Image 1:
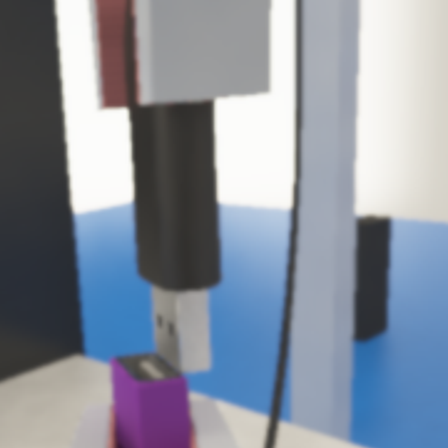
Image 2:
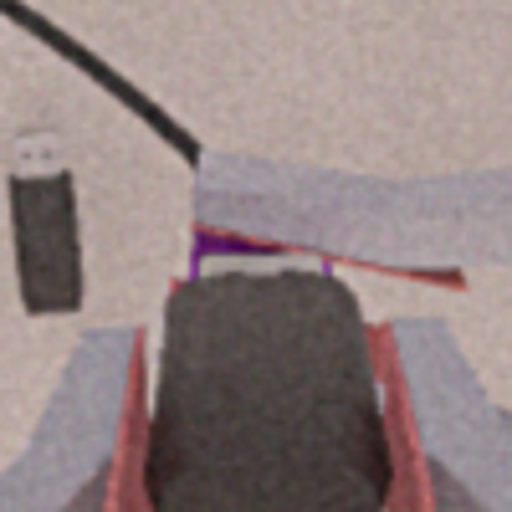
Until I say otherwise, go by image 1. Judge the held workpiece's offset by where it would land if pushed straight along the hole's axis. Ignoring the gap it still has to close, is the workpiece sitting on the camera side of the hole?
No
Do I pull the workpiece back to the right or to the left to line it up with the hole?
left
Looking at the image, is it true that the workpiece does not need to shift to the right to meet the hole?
Yes
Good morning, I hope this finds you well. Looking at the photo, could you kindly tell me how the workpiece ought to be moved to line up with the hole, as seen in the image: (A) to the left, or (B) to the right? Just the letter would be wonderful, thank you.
A
